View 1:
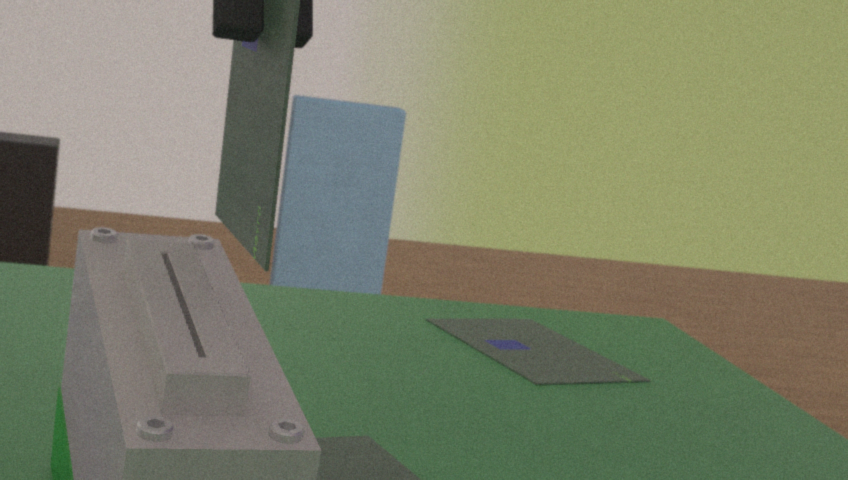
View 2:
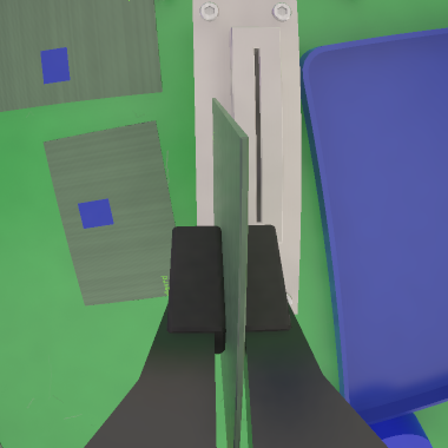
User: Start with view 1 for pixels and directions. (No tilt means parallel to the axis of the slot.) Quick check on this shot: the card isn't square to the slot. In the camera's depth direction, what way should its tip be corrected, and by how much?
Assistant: Away from the camera, 7°

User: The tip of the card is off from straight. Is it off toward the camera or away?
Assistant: toward

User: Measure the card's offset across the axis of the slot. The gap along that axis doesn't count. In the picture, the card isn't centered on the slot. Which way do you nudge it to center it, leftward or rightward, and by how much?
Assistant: Leftward, 10 mm

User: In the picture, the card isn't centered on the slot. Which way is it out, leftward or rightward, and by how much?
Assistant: Rightward, 10 mm

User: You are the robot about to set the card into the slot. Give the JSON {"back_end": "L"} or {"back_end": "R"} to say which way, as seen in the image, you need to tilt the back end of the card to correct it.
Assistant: {"back_end": "R"}

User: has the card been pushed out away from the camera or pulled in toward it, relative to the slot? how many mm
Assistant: pushed out away from the camera, 19 mm

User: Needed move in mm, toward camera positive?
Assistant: 19 mm

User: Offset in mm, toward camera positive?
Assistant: -19 mm
